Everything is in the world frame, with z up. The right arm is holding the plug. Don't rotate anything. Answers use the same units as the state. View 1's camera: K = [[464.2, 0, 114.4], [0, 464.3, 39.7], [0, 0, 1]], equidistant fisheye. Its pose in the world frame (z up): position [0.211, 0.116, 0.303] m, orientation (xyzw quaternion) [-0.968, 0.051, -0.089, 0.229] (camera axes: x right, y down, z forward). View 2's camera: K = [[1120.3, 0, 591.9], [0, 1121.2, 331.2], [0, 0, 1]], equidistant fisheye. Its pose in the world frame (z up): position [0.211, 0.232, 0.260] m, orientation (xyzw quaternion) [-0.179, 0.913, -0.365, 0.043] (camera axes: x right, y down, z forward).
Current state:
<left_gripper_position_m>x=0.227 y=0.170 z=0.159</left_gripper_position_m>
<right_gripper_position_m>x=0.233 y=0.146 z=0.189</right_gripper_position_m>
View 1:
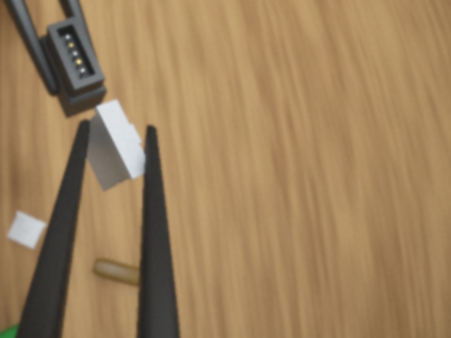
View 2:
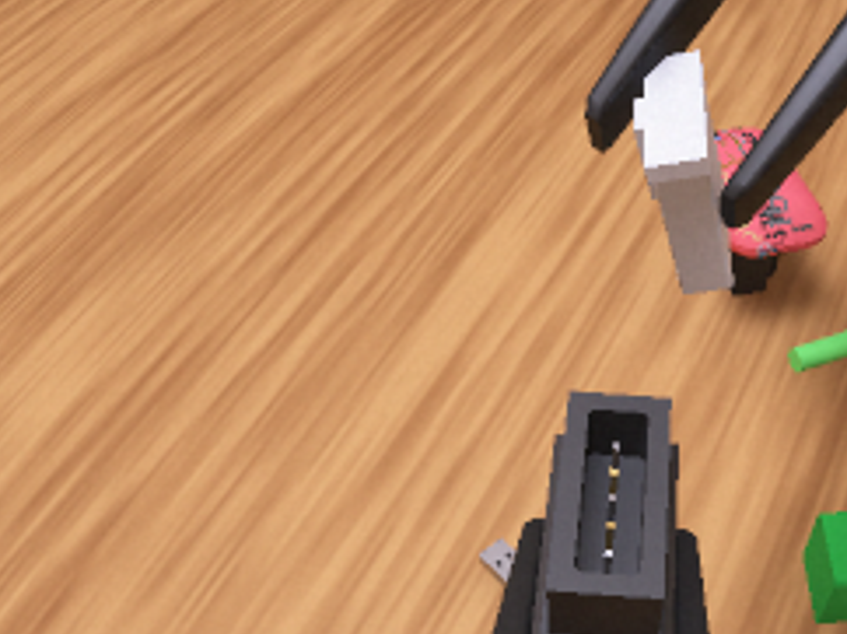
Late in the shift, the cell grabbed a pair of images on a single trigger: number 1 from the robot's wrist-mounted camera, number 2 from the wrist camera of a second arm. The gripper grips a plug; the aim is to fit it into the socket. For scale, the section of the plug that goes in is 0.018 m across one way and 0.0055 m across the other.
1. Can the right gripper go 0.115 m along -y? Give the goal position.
x=0.233 y=0.031 z=0.189
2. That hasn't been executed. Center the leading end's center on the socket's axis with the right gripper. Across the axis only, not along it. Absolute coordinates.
x=0.231 y=0.180 z=0.189
